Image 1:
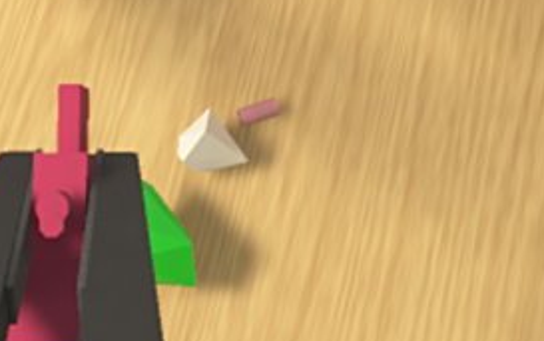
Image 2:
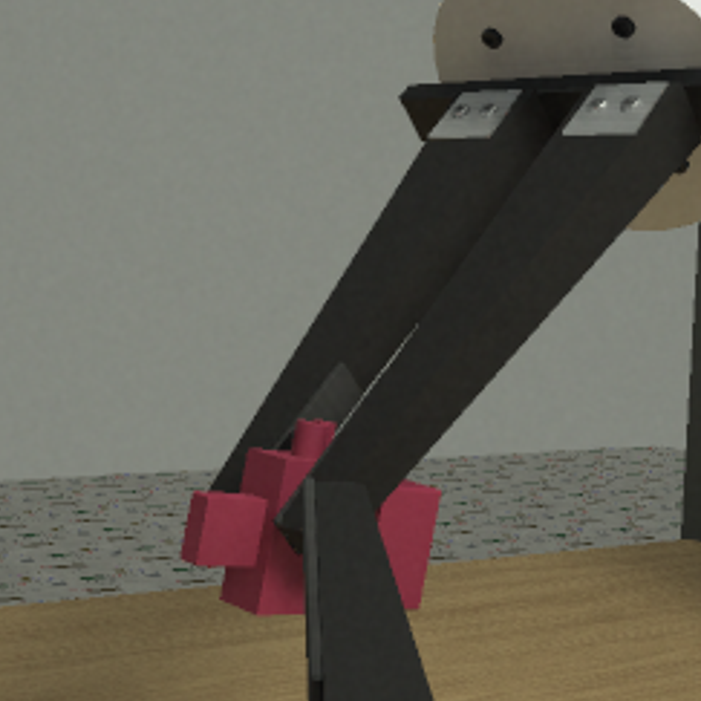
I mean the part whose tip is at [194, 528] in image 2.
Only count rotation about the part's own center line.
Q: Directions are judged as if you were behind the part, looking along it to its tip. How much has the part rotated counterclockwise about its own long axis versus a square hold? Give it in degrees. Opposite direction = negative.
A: +3.1

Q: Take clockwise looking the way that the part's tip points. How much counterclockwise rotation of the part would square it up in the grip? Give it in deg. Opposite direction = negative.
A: -3.1

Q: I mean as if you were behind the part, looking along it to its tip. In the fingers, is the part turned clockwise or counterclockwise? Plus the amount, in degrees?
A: 3.1° counterclockwise

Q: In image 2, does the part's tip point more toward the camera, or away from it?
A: toward

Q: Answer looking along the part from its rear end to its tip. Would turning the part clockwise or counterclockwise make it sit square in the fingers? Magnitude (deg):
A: 3.1° clockwise
